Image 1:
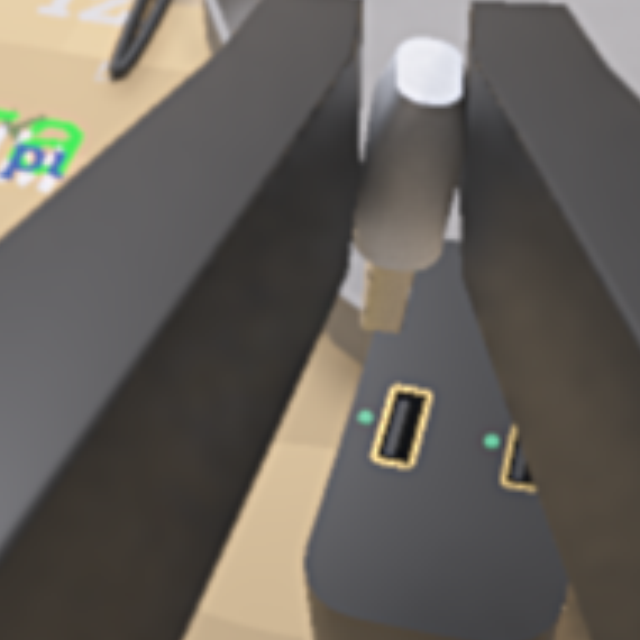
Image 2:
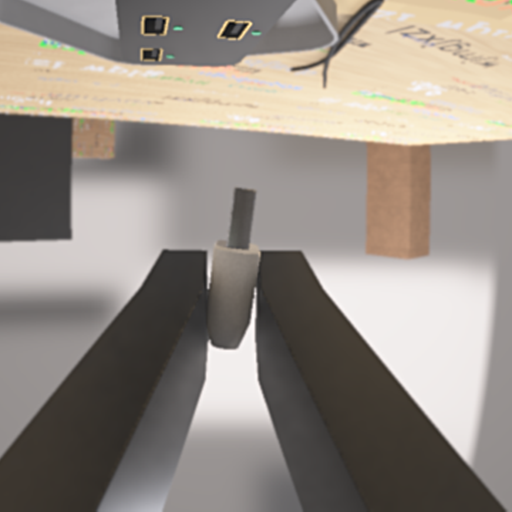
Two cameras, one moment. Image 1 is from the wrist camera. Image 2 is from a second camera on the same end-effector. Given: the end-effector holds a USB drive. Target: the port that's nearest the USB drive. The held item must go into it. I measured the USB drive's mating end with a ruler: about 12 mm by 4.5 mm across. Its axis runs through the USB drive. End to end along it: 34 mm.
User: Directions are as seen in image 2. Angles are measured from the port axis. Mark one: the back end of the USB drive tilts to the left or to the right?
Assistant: left

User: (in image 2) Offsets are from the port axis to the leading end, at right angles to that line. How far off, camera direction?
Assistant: 4.2 mm too close to the camera.

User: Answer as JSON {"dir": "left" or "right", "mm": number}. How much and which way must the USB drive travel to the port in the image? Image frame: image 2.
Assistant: {"dir": "left", "mm": 2.7}

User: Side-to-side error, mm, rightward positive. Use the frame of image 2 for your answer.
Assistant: 2.7 mm

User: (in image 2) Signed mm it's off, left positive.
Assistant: -2.7 mm
